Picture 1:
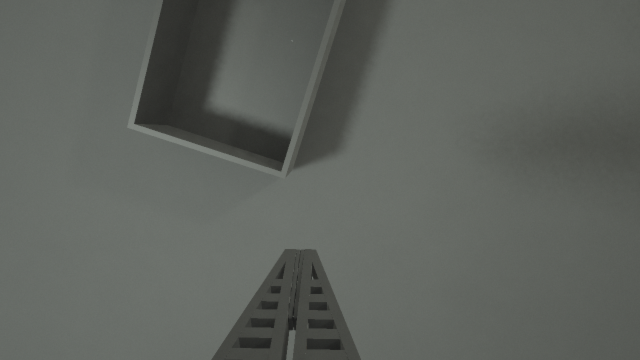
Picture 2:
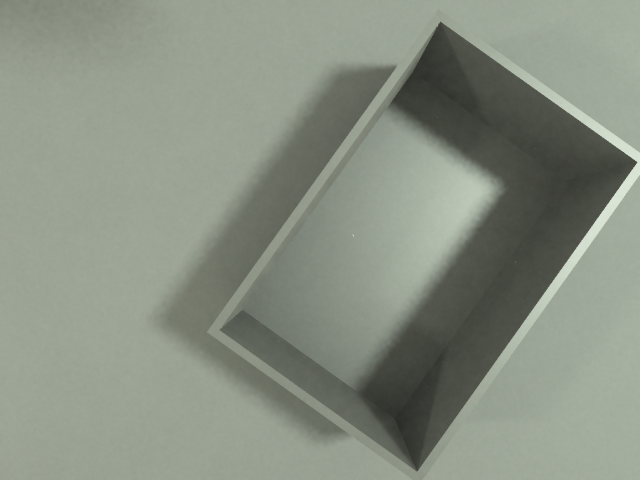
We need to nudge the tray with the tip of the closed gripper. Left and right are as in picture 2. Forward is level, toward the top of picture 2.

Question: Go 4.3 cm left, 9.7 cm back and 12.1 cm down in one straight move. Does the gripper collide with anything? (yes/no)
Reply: yes
